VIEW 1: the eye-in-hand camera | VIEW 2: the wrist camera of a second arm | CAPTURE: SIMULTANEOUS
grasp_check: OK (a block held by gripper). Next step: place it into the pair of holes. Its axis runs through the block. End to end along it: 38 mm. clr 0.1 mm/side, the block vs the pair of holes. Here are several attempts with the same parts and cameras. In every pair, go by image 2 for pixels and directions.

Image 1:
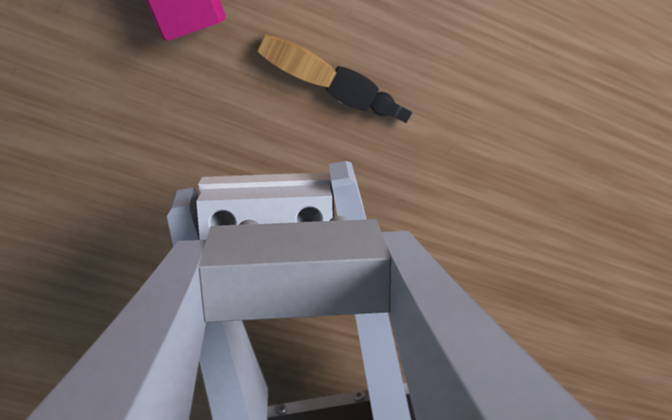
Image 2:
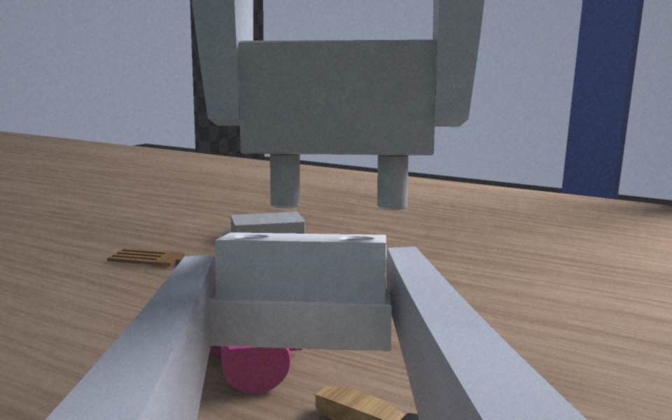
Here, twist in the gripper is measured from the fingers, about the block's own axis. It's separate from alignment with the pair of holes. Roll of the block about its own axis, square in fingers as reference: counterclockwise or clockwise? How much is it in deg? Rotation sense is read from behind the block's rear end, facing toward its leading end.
0 degrees
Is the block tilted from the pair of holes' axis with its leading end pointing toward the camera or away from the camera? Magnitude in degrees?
Away, 4 degrees
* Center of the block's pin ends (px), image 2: (338, 207)
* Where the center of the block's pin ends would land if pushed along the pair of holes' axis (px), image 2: (338, 238)
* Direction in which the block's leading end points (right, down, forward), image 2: [0.00, 0.99, 0.16]
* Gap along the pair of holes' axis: 7.4 mm

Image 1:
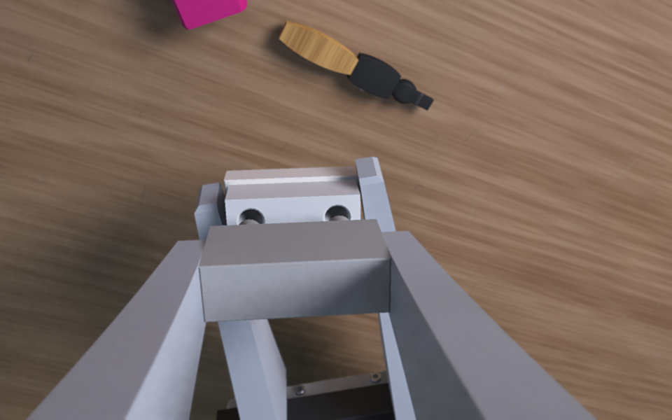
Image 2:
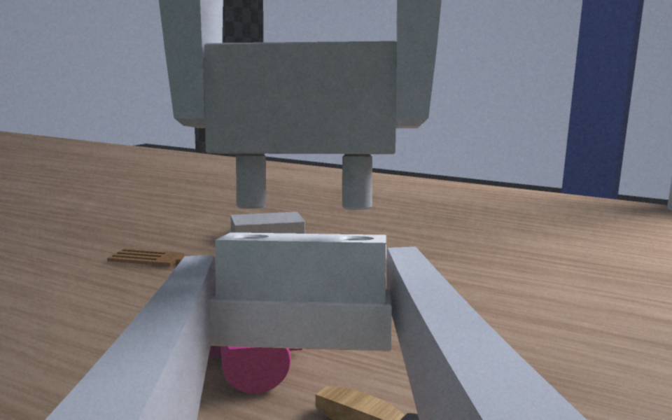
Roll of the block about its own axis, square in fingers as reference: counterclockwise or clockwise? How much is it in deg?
0 degrees
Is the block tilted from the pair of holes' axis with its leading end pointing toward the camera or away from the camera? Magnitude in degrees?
0 degrees
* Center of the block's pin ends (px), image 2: (303, 208)
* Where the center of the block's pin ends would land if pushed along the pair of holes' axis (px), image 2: (303, 237)
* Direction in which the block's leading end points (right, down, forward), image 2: [0.00, 1.00, 0.09]
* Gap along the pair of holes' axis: 7.1 mm

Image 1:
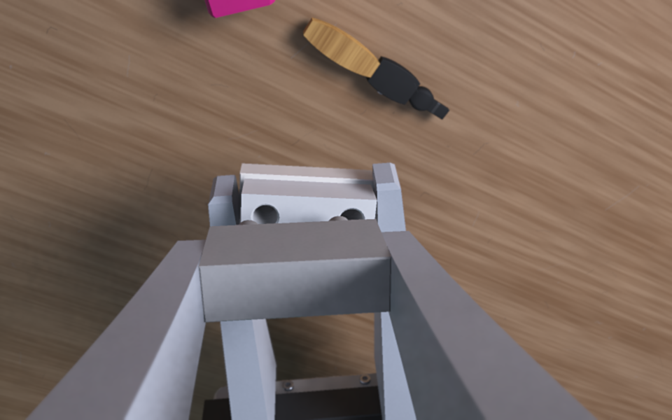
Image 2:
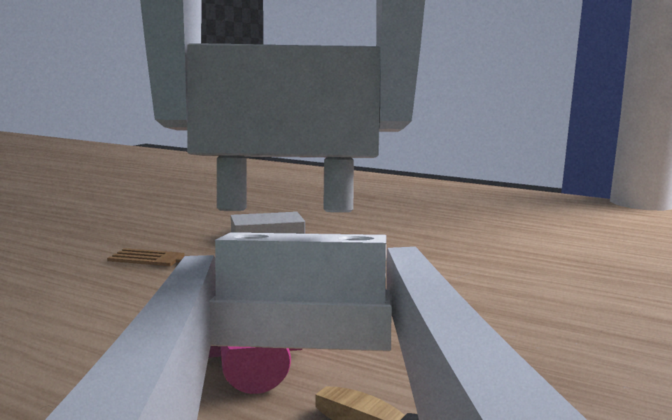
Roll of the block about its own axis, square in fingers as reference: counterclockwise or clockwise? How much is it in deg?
0 degrees
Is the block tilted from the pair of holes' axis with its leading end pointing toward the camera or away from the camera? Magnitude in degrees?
Toward, 1 degree
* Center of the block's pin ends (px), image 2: (284, 211)
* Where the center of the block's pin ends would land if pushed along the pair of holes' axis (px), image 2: (285, 237)
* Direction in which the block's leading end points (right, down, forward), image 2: [-0.01, 1.00, 0.06]
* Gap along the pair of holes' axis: 6.4 mm

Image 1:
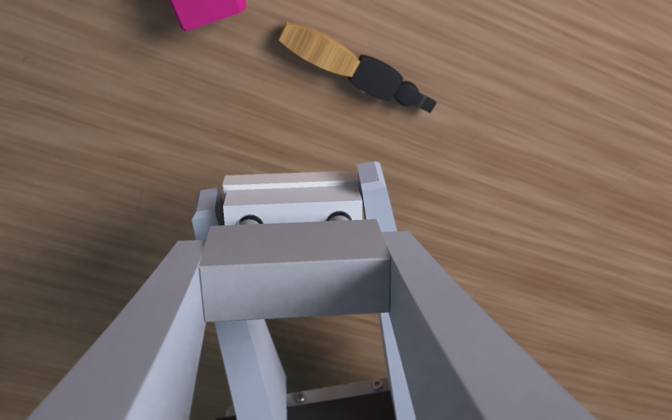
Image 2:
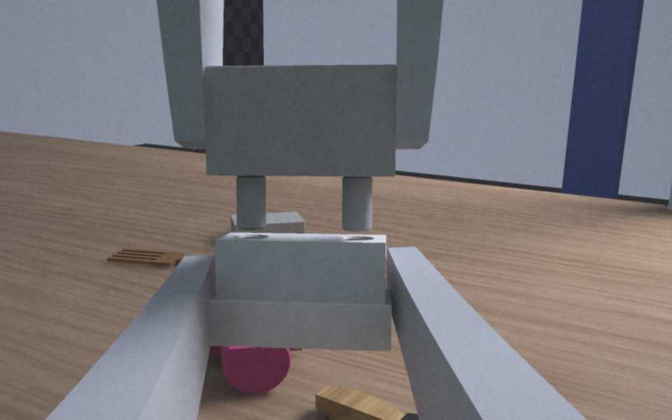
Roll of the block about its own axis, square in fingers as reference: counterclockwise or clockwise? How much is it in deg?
0 degrees
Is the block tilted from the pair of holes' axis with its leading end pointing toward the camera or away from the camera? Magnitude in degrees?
0 degrees
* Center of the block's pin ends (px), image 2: (303, 229)
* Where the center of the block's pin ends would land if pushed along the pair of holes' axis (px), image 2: (303, 237)
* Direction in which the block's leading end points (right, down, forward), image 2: [0.00, 1.00, 0.09]
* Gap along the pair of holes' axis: 1.9 mm

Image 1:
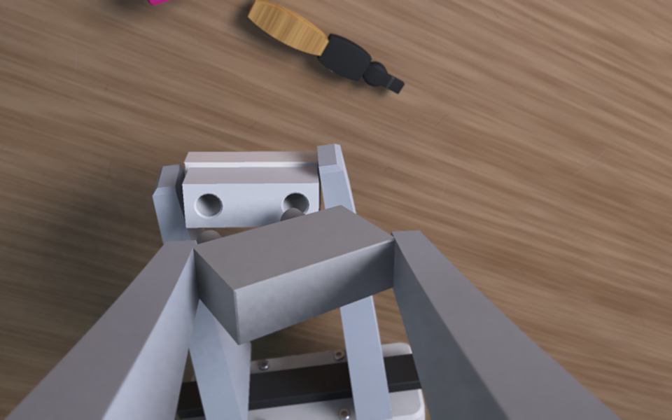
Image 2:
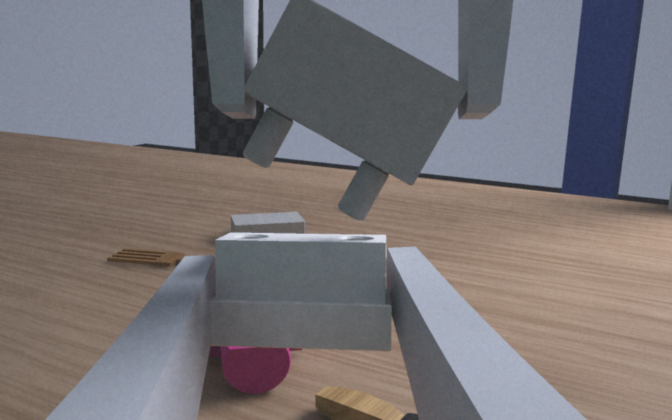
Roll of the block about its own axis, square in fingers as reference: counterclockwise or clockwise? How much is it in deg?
0 degrees
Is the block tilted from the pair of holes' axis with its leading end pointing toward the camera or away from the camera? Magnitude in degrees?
Away, 4 degrees
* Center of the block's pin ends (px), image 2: (302, 188)
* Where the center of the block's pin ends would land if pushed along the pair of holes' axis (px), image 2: (302, 238)
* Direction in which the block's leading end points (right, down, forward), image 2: [-0.48, 0.87, 0.10]
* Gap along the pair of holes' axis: 12.0 mm
